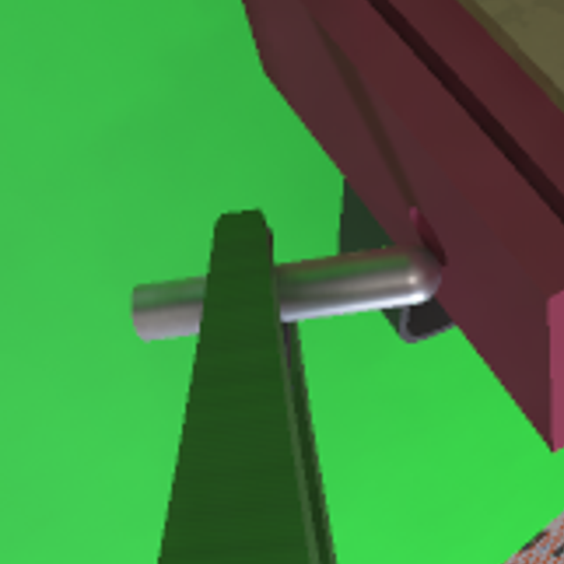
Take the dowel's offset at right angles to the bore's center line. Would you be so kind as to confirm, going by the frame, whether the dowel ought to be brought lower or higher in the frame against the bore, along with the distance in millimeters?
Higher, 3.3 mm
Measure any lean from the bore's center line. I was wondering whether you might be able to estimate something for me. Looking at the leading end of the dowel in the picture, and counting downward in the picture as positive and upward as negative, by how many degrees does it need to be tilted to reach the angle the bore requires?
-21°
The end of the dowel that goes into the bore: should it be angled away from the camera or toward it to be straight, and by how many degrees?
Away from the camera, 24°
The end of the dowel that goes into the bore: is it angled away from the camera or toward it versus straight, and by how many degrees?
Toward the camera, 24°
